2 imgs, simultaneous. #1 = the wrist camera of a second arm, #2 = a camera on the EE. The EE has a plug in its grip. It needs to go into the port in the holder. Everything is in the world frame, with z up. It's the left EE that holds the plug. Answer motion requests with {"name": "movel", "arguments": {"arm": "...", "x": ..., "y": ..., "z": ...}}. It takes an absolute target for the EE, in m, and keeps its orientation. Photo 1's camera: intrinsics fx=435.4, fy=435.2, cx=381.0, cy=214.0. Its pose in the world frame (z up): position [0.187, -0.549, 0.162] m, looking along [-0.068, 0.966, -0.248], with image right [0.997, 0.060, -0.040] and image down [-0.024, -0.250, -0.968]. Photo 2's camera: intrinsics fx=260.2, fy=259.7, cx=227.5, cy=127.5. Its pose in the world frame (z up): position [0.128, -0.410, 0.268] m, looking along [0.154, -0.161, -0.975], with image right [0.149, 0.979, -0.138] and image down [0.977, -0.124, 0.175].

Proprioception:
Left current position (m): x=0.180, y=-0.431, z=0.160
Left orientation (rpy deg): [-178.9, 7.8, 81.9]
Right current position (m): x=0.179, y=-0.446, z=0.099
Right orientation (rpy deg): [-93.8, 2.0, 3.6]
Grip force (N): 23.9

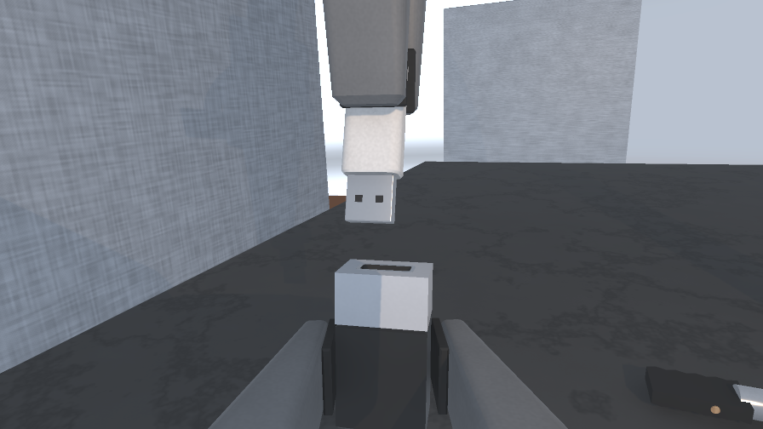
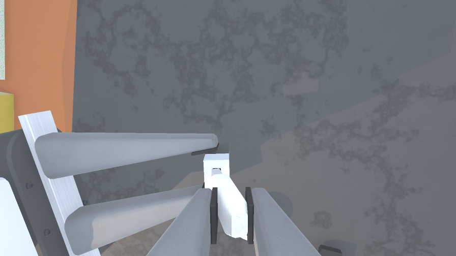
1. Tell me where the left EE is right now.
x=0.180, y=-0.431, z=0.160
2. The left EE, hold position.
{"name": "movel", "arguments": {"arm": "left", "x": 0.180, "y": -0.431, "z": 0.160}}
